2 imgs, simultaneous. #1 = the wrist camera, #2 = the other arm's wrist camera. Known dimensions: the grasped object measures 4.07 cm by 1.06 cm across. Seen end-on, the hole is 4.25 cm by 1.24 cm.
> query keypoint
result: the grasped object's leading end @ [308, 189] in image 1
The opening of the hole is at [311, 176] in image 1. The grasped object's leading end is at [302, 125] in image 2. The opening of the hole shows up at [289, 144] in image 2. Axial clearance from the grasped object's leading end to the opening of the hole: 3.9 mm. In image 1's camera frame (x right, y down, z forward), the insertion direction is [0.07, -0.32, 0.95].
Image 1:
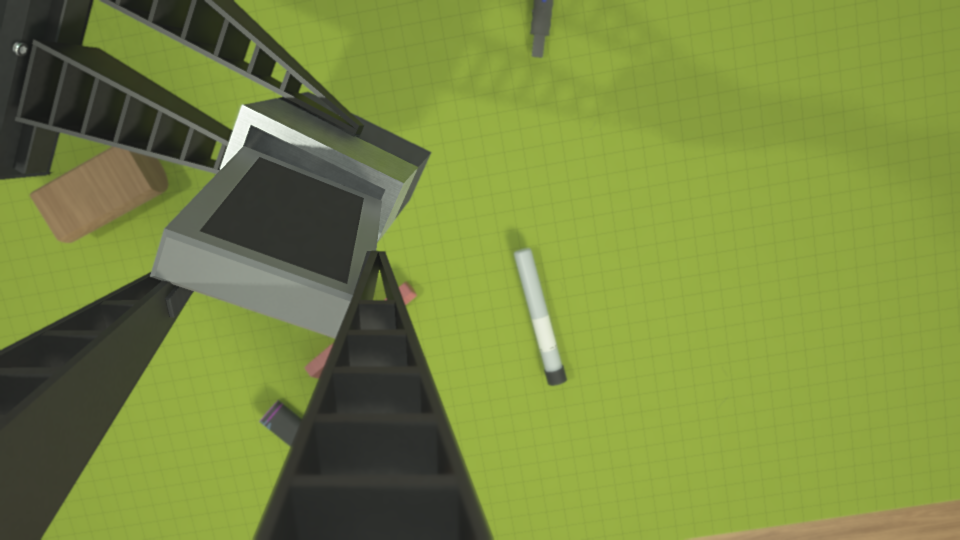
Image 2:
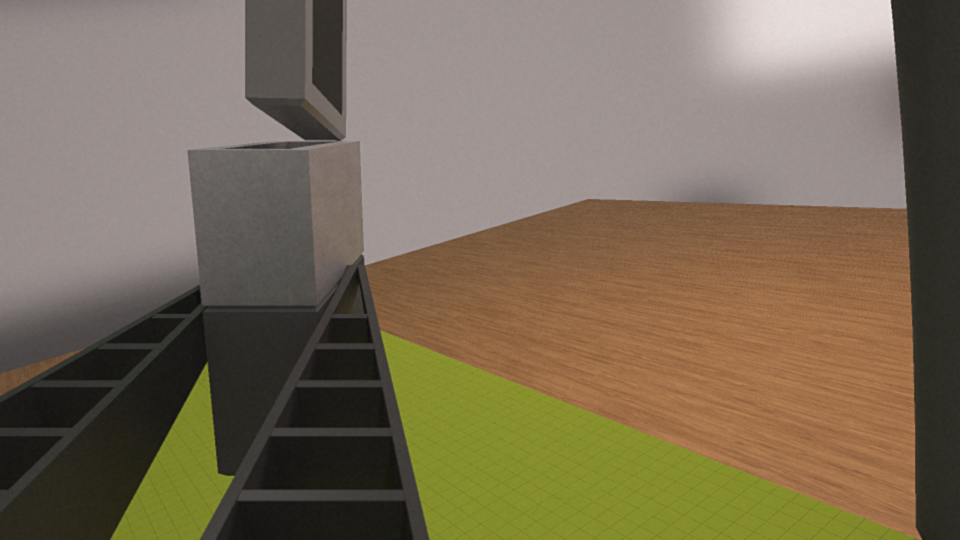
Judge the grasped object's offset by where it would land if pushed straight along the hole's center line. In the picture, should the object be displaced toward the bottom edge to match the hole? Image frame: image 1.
No

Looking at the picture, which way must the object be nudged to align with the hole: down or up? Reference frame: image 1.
Up

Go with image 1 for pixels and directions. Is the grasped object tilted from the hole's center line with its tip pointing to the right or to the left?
Left

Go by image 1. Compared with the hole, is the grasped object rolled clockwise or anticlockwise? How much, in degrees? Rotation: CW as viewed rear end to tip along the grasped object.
1.0° anticlockwise

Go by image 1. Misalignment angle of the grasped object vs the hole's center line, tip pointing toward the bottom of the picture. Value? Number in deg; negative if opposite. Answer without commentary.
-5.4

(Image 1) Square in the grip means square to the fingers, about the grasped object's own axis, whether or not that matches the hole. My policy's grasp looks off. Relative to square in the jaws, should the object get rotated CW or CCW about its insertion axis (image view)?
CCW
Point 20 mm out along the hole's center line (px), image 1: [287, 190]
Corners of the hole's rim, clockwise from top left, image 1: [250, 124], [385, 189], [369, 226], [236, 163]
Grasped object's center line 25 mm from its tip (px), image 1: [295, 218]
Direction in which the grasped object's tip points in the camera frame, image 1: [-0.10, -0.40, 0.91]
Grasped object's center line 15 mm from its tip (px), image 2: [303, 52]
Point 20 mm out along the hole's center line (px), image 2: [282, 42]
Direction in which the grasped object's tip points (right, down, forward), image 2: [-0.01, 1.00, 0.03]
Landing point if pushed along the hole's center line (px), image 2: [304, 144]
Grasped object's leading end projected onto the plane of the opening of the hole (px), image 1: [312, 186]
